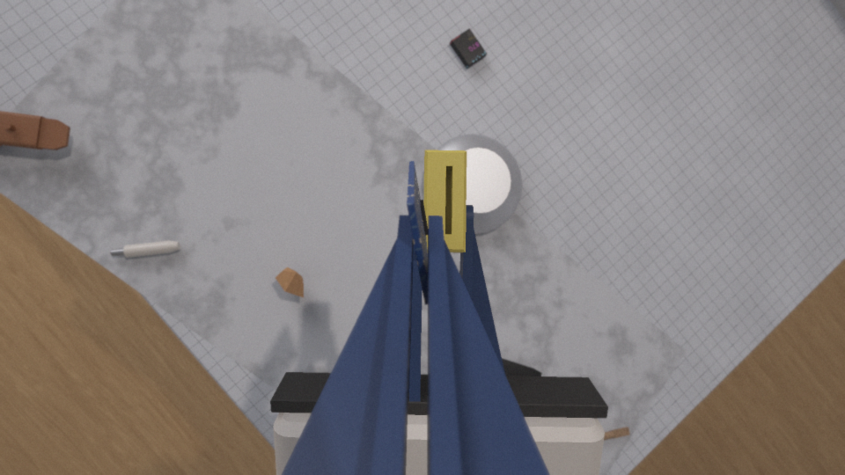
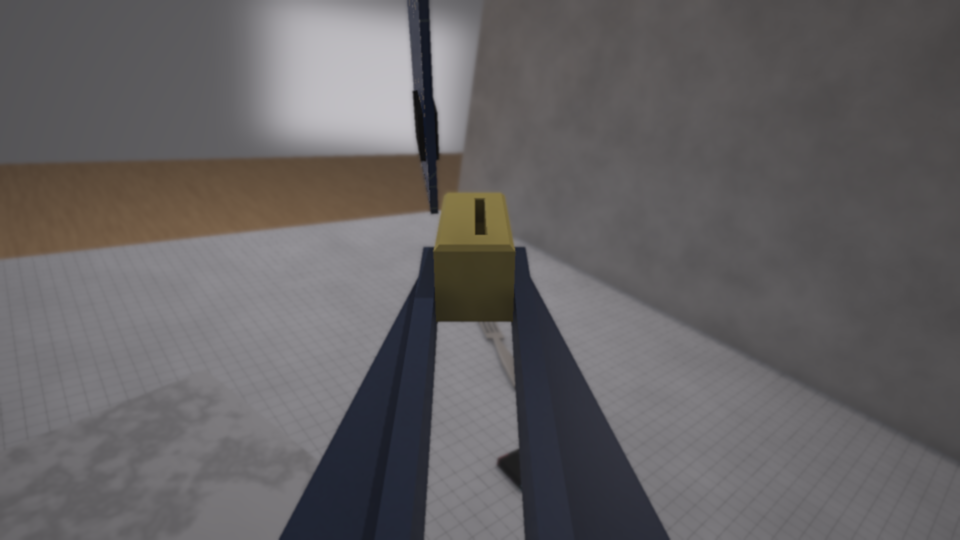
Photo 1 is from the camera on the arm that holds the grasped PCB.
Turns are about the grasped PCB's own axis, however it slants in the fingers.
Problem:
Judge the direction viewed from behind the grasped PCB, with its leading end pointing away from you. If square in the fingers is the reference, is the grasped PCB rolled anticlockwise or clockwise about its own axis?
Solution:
anticlockwise
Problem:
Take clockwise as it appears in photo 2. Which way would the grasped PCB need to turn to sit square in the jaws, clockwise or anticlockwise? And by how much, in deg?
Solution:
clockwise, 10°
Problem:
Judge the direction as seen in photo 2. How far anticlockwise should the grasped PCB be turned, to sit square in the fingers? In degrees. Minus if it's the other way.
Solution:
-10
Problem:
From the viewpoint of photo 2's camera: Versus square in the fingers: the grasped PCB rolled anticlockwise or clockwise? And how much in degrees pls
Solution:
anticlockwise, 10°
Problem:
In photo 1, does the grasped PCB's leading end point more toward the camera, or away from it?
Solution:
away
